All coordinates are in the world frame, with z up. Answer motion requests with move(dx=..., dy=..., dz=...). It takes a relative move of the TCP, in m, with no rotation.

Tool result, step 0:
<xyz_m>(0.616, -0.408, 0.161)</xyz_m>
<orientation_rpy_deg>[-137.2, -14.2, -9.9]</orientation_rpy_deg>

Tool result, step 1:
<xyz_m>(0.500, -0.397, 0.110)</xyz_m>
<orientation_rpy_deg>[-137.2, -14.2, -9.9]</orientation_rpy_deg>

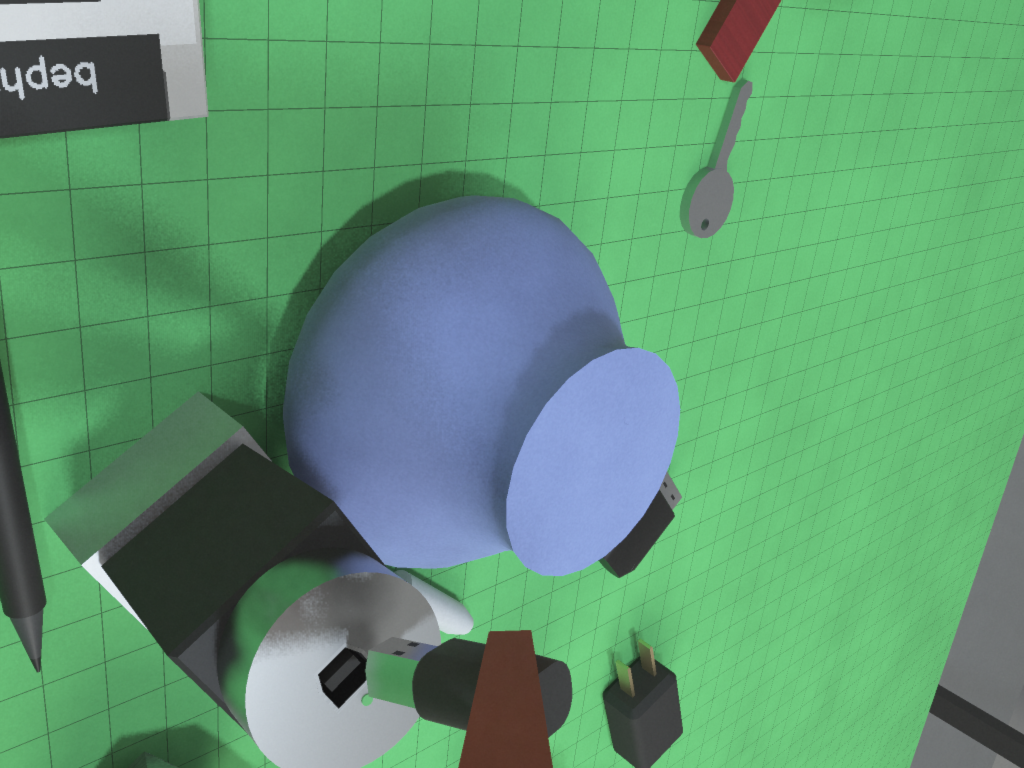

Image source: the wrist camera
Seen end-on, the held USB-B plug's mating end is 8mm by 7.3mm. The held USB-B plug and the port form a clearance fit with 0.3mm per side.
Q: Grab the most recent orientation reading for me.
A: [-137.2, -14.2, -9.9]
